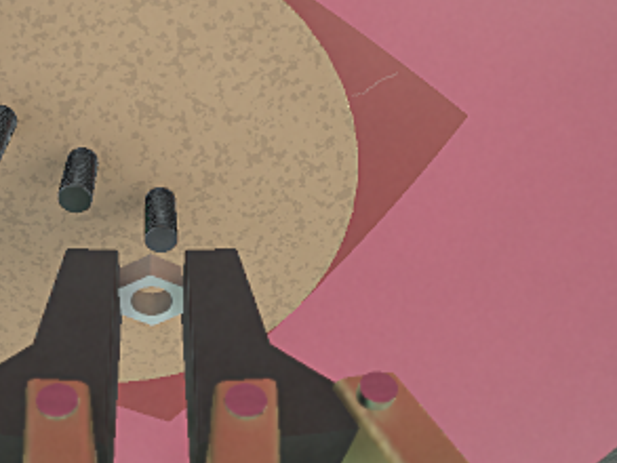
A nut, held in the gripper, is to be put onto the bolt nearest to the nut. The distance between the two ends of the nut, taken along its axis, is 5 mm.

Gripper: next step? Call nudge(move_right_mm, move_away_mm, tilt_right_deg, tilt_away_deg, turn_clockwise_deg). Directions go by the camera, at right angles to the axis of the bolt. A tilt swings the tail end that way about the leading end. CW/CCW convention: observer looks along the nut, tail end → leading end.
nudge(1.6, -0.6, 0, 0, 0)
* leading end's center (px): [151, 278]
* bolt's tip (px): [161, 240]
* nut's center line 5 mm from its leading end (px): [151, 300]
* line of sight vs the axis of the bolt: 39°
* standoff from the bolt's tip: 9.0 mm
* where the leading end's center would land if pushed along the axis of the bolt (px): [151, 243]
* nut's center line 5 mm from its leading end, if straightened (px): [151, 300]
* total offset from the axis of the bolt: 1.7 mm
